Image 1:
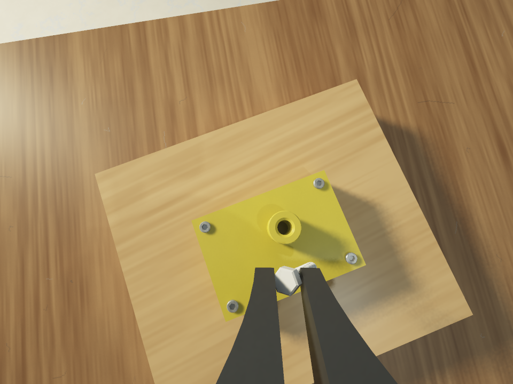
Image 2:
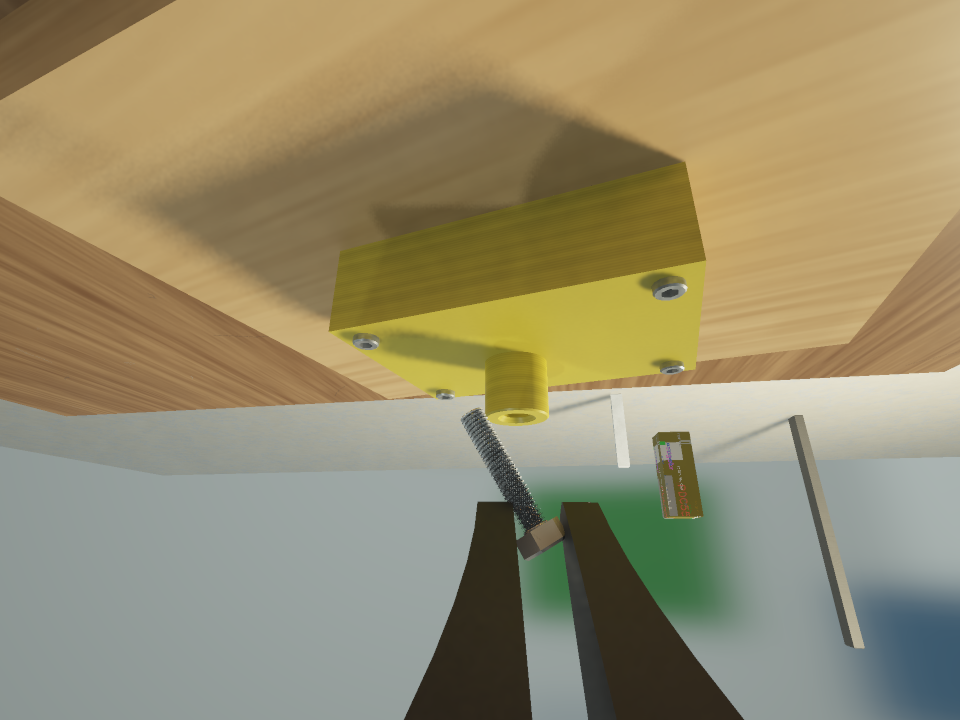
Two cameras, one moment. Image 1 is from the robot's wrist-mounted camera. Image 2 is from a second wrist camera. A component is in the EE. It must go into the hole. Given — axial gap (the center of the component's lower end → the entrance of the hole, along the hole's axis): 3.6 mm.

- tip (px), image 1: (311, 268)
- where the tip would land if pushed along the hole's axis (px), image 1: (309, 266)
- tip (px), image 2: (471, 414)
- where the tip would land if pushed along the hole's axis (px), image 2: (471, 396)
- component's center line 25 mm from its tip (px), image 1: (287, 280)
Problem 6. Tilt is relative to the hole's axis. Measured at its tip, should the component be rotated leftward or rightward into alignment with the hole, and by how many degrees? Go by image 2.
Rightward, 29°
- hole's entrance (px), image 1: (285, 227)
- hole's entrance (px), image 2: (516, 418)
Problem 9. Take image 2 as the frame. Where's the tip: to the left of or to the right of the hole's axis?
left
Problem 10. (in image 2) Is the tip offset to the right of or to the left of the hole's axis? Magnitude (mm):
left, 9.6 mm
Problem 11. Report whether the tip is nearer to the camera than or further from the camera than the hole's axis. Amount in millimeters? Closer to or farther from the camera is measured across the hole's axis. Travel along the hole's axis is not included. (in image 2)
nearer, 16.7 mm
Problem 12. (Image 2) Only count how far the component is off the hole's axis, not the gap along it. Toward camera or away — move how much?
16.7 mm away from the camera.
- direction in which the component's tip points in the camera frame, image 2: [-0.48, -0.80, 0.36]
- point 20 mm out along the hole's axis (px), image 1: (291, 226)
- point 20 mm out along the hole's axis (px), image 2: (519, 510)
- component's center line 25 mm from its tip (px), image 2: (539, 534)
